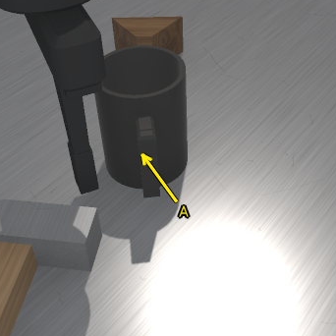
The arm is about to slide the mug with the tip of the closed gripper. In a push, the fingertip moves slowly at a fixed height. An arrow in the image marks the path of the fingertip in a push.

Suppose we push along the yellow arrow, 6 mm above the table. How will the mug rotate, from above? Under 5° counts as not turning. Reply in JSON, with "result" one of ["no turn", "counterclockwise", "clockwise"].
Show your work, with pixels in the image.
The push goes from (176, 200) to (142, 155).
In the image, it goes mostly up.
The center of mass is at (144, 128). Projected to the push's height, it's at (146, 158).
The push's line passes through the center of mass.
Pushing up, through the center of mass, slides it with almost no turn.
Answer: {"result": "no turn"}
